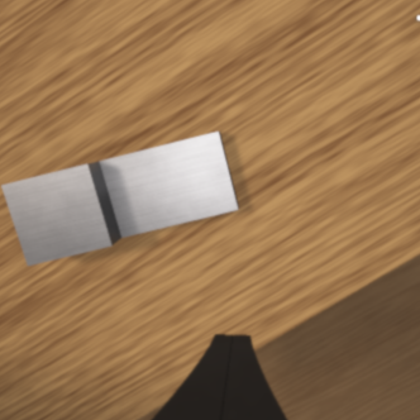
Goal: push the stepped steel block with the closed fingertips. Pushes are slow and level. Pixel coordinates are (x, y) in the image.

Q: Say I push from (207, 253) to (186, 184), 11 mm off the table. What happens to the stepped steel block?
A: It slides, and turns counterclockwise by about 20° (seen from above).
